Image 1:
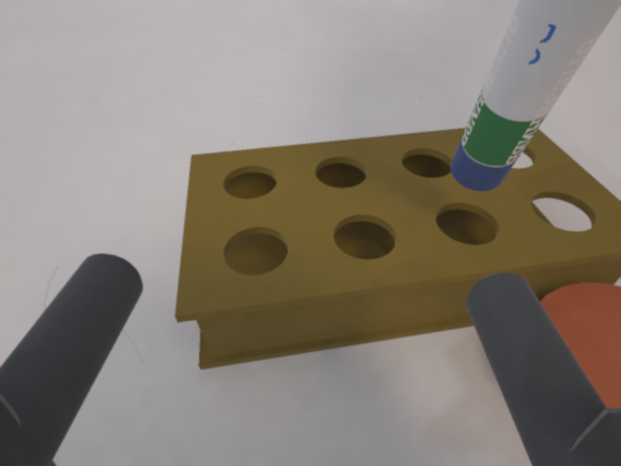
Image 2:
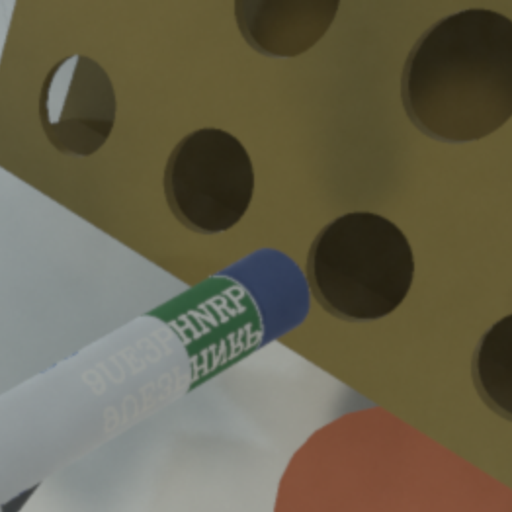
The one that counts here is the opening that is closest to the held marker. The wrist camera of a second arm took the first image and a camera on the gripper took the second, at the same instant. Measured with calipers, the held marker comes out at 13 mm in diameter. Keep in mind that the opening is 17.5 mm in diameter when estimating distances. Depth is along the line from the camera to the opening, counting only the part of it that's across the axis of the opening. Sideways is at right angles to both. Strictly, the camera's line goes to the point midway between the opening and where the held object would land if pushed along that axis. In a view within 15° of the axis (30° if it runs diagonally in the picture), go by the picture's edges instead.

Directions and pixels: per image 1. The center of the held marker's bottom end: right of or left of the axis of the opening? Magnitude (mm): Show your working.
Leading end at (476, 171), opening at (466, 222)
Gap along the axis ≈ 18.8 mm
Pushed straight in, it lands at (456, 225)
Its miss has a component of 8.6 px left
Scale that way ≈ 3.71 px/mm
Offset = 8.6 / 3.71 = 2.3 mm
Final answer: Left, 2.3 mm
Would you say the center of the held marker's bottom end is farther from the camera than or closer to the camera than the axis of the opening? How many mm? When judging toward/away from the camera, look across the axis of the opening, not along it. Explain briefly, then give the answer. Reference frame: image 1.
Image 1: leading end at (476, 171), opening at (466, 222)
Image 2: leading end at (279, 286), opening at (358, 268)
Let g be the gap along the axis, d the offset away from image 1's camera, and s the offset to the right in image 1
s ≈ -2.3 mm
In image 1 it looks 12.8 mm out along the axis: 0.76 g + 0.65 d + 0.01 s = 12.8
In image 2 it looks 10.7 mm out along the axis: 0.46 g - 0.89 d + 0.01 s = 10.7
Solving: g = 18.8 mm, d = -2.3 mm
Final answer: Closer, 2.3 mm
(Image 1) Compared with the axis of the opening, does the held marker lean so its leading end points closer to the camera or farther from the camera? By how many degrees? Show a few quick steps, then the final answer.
If it were straight, the held marker would be seen about 57° from end-on
It's seen about 39° from end-on
Its back end leans 57 - 39 = 18° closer to the camera, so its leading end points farther from the camera
Final answer: Farther, 18°
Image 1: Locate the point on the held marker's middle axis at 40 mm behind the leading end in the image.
(557, 21)
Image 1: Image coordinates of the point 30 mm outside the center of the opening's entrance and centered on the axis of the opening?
(503, 129)
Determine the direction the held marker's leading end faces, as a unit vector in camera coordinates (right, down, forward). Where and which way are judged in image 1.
[0.07, 0.45, 0.89]
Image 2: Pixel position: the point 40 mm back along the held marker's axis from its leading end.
(78, 404)
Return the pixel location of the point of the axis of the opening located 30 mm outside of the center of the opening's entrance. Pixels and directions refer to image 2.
(259, 312)
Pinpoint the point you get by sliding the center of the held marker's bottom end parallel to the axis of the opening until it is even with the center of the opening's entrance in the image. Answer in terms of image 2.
(339, 260)
